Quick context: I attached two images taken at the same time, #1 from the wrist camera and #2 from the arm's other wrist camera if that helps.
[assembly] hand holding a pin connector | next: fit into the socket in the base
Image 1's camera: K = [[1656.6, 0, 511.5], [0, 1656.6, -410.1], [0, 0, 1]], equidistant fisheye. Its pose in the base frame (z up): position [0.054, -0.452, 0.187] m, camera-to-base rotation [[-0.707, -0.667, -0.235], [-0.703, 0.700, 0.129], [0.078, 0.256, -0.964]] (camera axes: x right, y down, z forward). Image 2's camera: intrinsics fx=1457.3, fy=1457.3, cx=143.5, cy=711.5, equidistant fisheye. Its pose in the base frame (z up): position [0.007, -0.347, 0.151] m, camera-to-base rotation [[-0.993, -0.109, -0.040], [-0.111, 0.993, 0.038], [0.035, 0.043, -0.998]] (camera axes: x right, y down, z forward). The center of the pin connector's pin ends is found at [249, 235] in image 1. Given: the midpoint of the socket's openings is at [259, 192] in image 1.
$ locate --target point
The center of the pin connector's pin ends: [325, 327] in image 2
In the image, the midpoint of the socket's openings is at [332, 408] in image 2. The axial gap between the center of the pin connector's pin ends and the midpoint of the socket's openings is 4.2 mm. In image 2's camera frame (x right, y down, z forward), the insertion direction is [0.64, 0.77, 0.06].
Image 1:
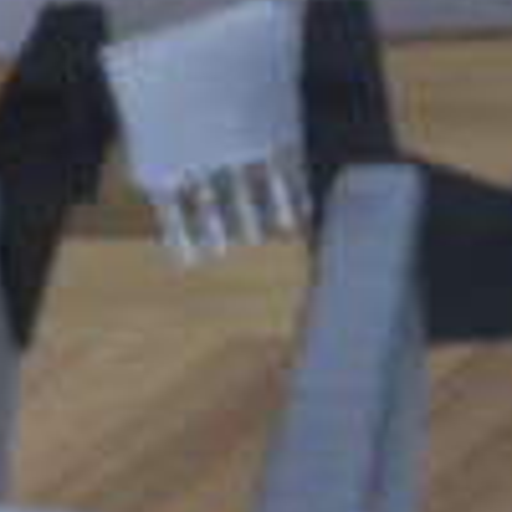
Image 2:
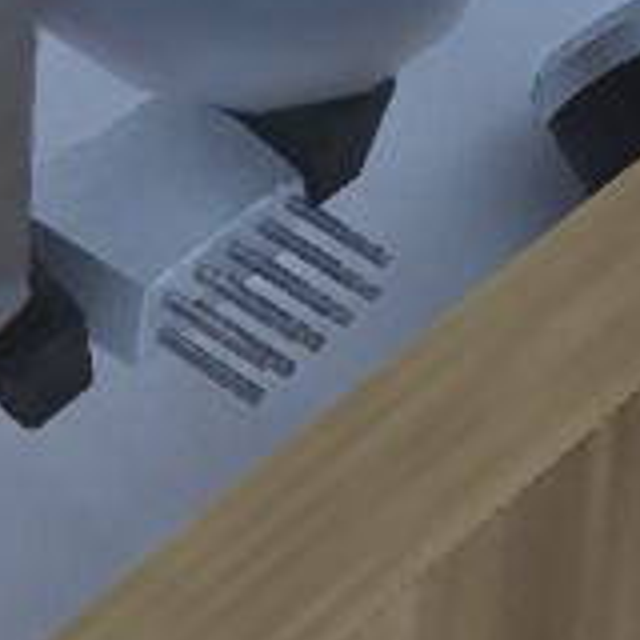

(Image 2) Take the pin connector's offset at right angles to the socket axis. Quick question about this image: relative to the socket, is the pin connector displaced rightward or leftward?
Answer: It's displaced rightward.
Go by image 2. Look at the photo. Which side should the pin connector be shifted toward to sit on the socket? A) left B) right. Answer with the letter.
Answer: A
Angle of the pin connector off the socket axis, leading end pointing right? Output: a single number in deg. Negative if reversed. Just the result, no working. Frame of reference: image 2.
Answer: +16
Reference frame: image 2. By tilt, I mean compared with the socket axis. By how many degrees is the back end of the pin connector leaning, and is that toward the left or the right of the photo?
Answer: 16°, toward the left.
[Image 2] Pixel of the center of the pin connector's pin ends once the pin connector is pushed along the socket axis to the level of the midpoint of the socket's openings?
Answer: [365, 375]
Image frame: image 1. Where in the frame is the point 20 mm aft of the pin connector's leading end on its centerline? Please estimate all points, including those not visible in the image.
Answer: [192, 45]
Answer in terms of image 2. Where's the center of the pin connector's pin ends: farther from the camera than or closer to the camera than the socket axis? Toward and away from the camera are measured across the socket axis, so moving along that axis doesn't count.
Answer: Closer
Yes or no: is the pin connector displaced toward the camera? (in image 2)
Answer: Yes
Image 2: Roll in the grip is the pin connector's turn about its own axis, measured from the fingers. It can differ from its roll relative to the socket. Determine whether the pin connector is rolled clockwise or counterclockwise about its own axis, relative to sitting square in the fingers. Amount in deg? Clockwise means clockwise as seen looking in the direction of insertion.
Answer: Counterclockwise, 22 degrees
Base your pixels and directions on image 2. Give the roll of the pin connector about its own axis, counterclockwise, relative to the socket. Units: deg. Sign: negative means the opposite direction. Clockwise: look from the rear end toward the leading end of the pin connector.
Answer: +24
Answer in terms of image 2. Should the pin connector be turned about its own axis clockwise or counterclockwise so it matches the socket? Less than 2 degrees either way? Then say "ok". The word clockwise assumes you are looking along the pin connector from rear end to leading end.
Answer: Clockwise
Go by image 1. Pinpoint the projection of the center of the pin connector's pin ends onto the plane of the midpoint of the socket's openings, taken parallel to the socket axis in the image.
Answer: [253, 268]
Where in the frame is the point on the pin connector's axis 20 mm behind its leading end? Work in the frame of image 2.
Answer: [102, 187]
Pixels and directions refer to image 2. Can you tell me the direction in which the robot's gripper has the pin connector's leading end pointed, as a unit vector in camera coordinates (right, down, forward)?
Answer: [0.76, 0.59, -0.25]
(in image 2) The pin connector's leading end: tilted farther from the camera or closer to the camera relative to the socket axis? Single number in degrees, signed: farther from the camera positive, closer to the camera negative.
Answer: -15
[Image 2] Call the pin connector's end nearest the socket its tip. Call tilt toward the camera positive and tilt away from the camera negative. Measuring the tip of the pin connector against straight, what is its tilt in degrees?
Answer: +15°
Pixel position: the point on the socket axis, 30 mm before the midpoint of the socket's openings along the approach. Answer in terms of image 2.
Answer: [82, 120]
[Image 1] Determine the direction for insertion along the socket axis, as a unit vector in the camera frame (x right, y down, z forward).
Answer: [0.02, 0.97, 0.26]
